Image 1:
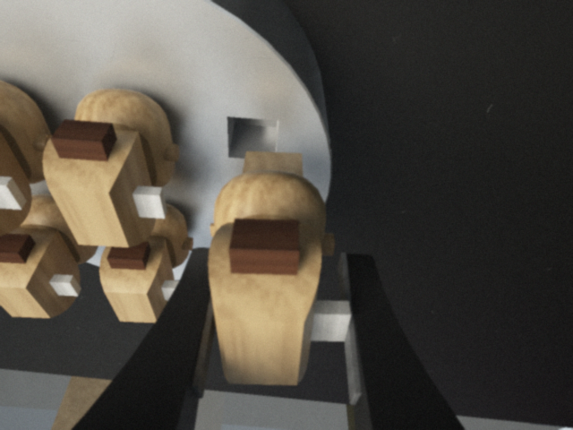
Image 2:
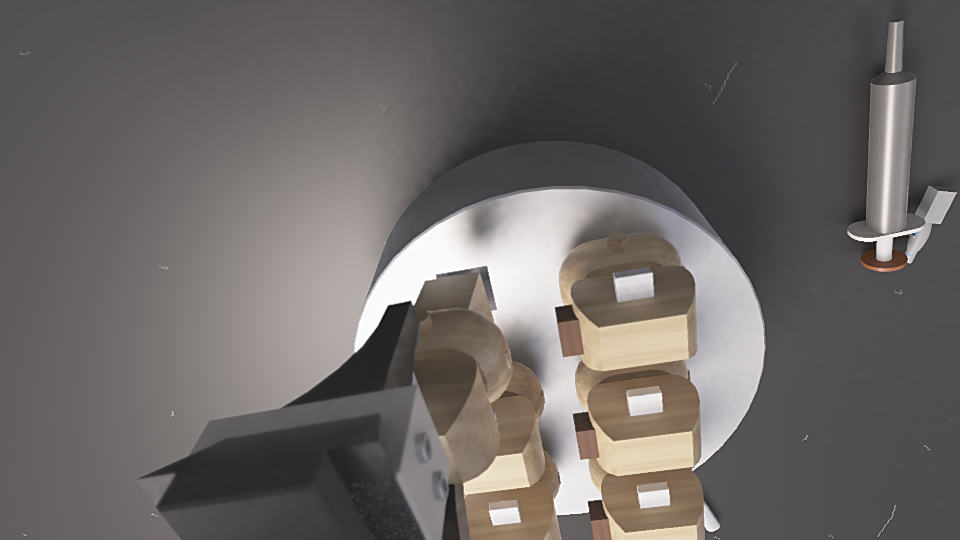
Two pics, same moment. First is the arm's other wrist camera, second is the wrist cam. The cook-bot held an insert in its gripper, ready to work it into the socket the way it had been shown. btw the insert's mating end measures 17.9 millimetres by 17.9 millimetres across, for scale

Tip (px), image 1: [273, 174]
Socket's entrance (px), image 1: [252, 139]
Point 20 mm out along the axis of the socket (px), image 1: [248, 176]
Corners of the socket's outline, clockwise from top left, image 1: [227, 116], [279, 120], [275, 161], [228, 157]
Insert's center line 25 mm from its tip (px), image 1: [270, 222]
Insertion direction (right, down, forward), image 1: [0.00, -0.74, 0.67]
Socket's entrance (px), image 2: [466, 292]
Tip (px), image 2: [460, 298]
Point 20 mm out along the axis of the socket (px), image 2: [464, 324]
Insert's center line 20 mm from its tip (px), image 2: [447, 337]
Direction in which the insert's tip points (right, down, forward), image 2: [0.17, -0.52, 0.84]
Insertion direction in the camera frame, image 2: [0.03, -0.48, 0.88]
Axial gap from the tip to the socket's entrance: 17.7 mm
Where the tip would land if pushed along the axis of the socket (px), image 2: [462, 271]
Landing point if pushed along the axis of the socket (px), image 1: [275, 142]
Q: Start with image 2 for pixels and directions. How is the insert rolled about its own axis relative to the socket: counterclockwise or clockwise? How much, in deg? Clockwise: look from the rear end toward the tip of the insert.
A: 3° counterclockwise
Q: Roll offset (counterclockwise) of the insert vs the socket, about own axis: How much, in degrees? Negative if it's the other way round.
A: 3
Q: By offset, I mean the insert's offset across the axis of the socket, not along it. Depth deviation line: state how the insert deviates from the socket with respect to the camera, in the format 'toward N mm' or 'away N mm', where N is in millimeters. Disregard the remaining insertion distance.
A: toward 8.1 mm
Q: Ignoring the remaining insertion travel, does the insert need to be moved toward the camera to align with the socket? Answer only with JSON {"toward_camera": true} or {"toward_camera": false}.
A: {"toward_camera": false}
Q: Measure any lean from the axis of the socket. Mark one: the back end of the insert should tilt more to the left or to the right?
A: right
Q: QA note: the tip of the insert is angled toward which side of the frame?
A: Right
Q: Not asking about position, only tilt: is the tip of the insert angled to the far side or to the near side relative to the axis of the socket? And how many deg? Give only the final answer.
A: 3° to the near side
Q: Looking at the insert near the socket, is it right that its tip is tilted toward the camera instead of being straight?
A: Yes
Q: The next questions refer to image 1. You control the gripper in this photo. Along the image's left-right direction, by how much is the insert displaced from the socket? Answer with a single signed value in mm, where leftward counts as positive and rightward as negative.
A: -8.3 mm
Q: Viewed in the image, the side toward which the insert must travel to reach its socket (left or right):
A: Left
